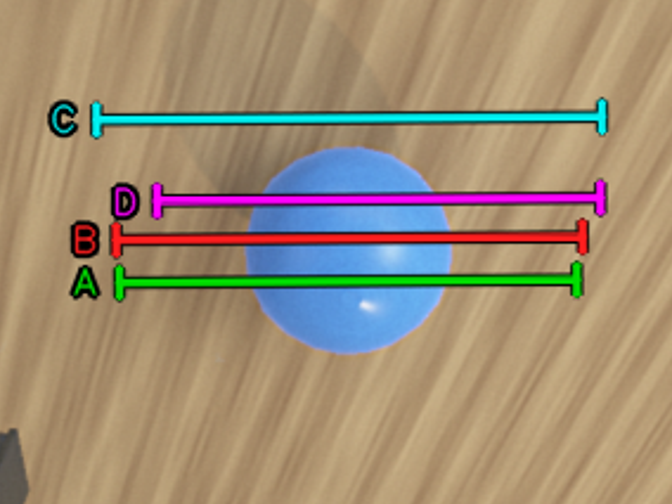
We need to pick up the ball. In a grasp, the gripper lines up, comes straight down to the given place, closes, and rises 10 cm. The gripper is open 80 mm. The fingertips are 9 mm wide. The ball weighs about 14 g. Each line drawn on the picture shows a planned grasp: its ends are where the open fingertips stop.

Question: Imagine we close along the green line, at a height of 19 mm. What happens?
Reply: It's held firmly, and lifts cleanly.
